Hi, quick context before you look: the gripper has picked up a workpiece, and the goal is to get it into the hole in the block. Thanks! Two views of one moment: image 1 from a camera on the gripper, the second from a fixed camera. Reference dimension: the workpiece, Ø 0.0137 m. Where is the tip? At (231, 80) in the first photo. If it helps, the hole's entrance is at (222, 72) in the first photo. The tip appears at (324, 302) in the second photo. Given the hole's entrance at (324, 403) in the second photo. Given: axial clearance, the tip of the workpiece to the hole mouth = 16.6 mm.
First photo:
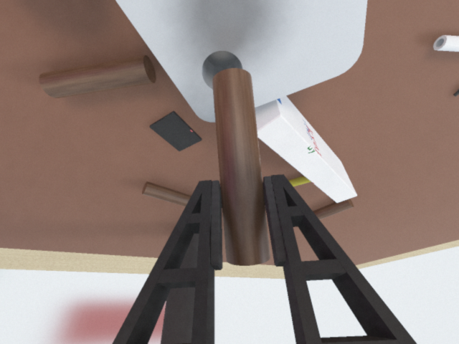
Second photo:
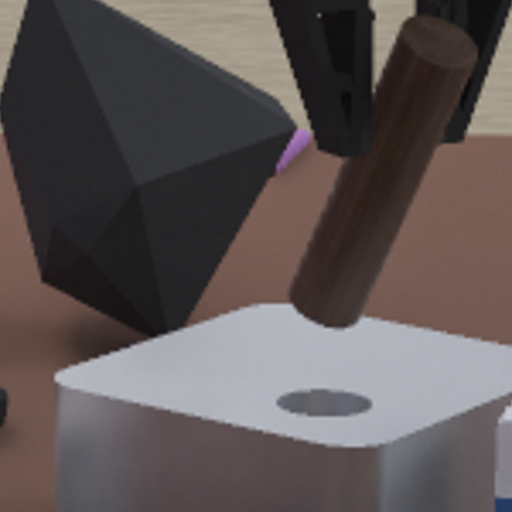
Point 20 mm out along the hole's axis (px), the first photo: (223, 101)
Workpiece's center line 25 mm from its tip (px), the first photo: (238, 151)
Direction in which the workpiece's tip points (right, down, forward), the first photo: [-0.08, -0.99, 0.12]
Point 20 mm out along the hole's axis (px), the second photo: (326, 292)
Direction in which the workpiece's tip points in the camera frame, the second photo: [-0.37, 0.65, 0.66]
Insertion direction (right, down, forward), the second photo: [-0.05, 0.93, 0.38]
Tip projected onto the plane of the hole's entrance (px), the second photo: (322, 393)
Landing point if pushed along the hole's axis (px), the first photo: (230, 58)
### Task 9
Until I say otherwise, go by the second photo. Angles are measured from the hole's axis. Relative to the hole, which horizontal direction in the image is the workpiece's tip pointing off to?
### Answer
Left
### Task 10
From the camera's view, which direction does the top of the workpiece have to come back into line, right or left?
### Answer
Left
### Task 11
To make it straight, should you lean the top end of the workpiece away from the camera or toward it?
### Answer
away
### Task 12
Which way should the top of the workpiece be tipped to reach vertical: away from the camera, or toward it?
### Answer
away
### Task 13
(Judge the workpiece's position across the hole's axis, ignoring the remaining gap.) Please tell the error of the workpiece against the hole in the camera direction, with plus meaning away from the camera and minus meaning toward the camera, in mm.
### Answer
+6 mm
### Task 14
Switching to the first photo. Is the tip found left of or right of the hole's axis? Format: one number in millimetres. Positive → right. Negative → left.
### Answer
+3
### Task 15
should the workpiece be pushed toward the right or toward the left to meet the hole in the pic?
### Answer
toward the left
